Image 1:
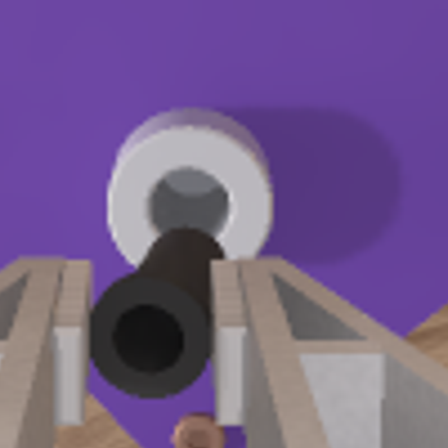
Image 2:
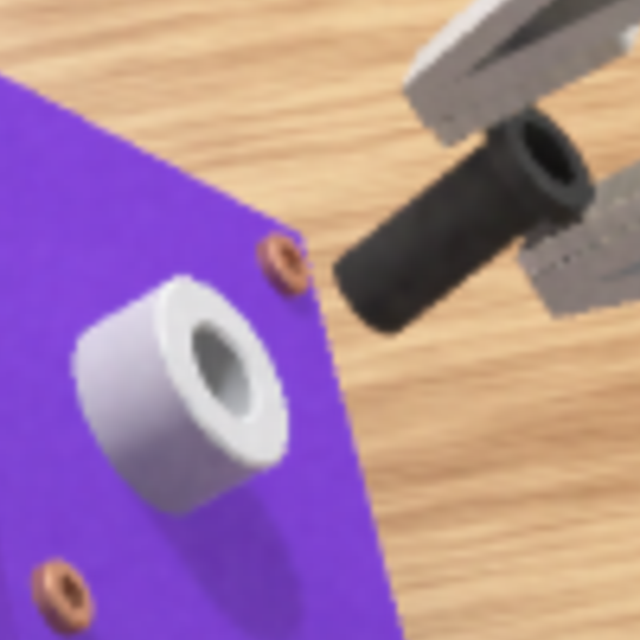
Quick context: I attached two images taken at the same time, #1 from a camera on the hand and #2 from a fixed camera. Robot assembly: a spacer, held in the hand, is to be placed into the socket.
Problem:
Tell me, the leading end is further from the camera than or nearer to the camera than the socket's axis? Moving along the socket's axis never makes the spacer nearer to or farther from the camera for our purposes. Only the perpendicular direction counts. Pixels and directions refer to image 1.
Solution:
Further
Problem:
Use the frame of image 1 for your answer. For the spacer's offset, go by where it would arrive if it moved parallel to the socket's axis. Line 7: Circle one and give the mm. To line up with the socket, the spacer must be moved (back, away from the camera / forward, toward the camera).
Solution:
Forward, toward the camera, 1.4 mm
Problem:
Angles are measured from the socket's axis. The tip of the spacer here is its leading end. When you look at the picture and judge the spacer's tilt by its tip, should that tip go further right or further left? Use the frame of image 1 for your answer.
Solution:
The tip should go further left.
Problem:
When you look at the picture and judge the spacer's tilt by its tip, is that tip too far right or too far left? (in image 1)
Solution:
The tip is too far right.
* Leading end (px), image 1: [187, 267]
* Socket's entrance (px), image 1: [189, 209]
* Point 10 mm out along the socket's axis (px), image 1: [188, 238]
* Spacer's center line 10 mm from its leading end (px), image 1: [167, 302]
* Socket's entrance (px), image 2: [226, 370]
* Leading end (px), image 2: [367, 296]
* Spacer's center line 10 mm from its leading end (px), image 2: [462, 221]
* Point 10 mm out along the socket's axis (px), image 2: [329, 312]
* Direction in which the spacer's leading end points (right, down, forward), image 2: [-0.67, 0.62, 0.40]
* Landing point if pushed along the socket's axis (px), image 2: [221, 378]
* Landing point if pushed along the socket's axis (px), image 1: [189, 223]
